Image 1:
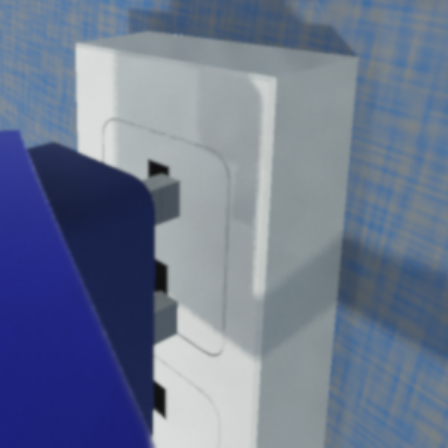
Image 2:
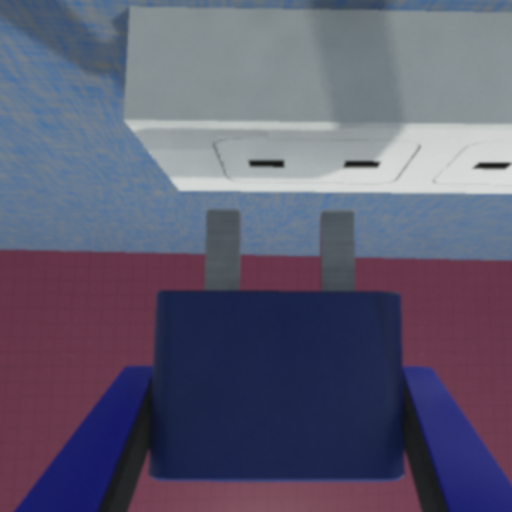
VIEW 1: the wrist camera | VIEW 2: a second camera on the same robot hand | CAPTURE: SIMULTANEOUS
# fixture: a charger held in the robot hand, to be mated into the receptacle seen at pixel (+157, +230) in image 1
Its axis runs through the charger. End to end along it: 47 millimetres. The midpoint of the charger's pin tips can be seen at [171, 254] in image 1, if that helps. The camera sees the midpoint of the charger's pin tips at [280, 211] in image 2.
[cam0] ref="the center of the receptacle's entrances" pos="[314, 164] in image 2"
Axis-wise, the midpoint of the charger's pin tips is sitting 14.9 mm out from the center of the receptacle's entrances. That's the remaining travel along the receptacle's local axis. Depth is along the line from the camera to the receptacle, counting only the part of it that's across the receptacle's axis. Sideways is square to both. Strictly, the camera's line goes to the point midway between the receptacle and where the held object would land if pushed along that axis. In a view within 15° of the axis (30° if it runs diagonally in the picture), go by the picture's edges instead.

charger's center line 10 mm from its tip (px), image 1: [127, 272]
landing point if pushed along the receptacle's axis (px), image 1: [230, 230]
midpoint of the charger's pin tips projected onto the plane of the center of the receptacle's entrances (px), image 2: [281, 138]
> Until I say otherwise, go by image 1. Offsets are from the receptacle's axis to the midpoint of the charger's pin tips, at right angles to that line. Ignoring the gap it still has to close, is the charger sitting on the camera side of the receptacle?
Yes
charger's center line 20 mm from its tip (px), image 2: [279, 314]
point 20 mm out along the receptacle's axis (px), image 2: [314, 249]
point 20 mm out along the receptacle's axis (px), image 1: [82, 258]
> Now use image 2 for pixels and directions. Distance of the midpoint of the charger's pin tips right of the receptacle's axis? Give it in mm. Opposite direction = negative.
-7.1
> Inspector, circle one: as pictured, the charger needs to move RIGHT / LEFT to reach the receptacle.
Right
